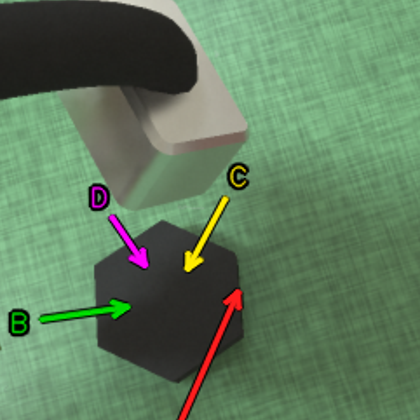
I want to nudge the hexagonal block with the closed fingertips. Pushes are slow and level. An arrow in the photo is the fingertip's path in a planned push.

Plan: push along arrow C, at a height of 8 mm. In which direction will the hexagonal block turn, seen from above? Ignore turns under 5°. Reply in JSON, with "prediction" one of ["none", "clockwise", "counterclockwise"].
{"prediction": "none"}
